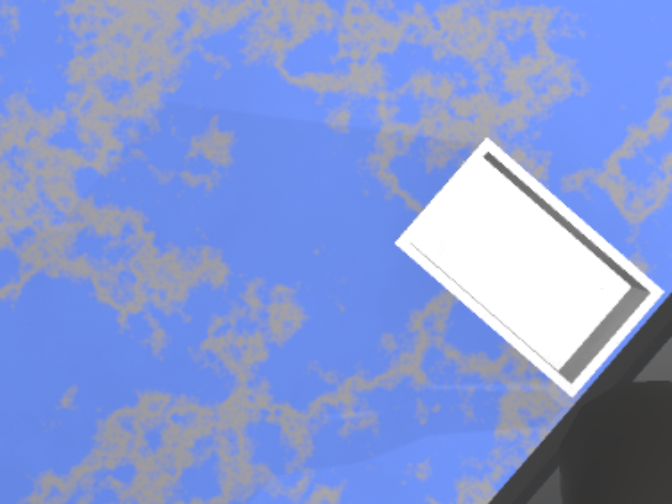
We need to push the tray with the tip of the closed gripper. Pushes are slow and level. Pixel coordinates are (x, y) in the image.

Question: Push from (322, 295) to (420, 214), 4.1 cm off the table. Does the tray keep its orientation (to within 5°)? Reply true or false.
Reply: false
